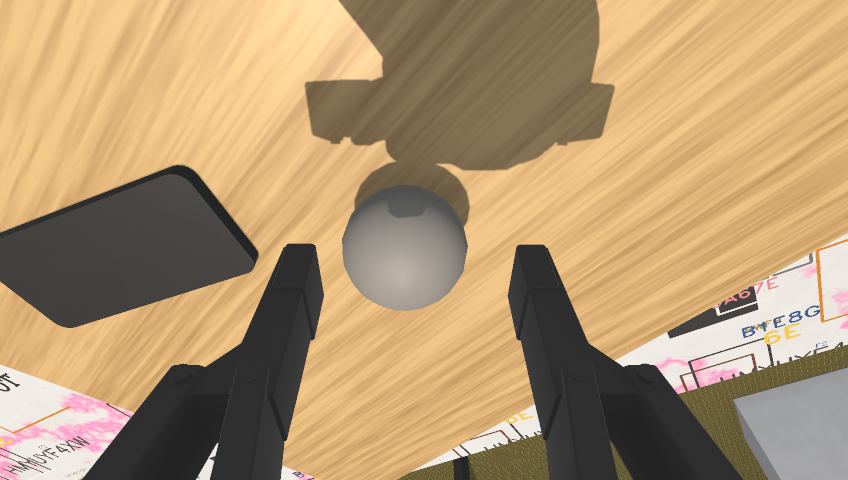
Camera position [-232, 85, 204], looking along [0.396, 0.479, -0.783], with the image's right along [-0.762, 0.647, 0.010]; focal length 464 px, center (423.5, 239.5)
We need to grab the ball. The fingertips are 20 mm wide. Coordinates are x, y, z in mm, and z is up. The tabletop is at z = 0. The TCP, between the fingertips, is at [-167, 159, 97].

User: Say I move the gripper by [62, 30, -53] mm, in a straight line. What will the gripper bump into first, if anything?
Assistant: The ball

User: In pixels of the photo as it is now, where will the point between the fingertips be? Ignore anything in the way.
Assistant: [360, 294]

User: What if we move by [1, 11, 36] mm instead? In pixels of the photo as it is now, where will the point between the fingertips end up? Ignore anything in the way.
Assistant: [438, 386]

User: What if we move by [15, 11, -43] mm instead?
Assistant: [407, 232]

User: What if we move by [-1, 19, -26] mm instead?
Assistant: [451, 251]

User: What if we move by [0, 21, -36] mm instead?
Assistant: [450, 239]

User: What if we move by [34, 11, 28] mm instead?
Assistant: [356, 407]

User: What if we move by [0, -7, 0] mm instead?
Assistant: [401, 258]

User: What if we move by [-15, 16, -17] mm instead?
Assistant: [479, 244]
